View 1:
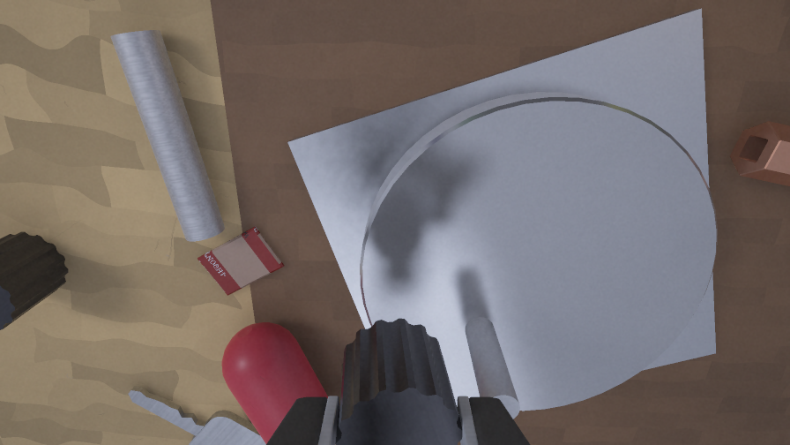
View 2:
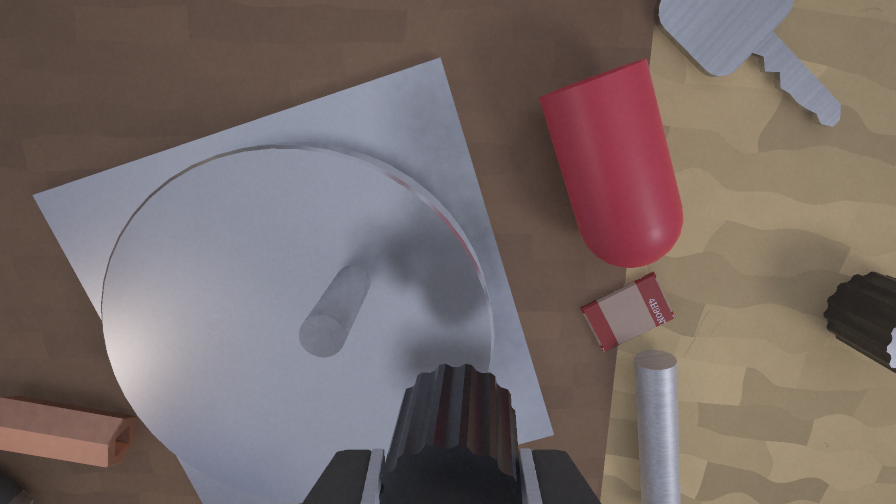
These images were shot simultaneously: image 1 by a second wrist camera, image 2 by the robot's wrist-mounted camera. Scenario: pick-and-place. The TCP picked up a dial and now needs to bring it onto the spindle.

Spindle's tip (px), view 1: (501, 409)
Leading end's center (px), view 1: (392, 362)
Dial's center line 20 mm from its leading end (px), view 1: (399, 432)
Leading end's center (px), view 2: (457, 412)
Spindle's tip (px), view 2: (321, 336)
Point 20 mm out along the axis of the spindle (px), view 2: (288, 394)
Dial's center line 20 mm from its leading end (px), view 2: (450, 493)
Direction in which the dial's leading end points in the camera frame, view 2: [0.07, -0.33, 0.94]
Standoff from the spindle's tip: 1.7 mm
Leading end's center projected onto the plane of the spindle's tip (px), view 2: (457, 407)
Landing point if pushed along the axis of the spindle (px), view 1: (392, 357)
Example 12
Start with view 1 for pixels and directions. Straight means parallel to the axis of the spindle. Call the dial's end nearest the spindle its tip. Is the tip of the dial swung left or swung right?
It's swung left.
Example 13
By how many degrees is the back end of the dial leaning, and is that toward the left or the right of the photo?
5°, toward the right.
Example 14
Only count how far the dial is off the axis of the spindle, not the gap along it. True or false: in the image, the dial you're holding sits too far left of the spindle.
True
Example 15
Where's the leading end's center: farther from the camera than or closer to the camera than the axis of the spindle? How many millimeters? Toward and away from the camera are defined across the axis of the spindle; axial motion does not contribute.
Closer, 19.5 mm
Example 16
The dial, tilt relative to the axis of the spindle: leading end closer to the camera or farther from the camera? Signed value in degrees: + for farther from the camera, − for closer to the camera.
3
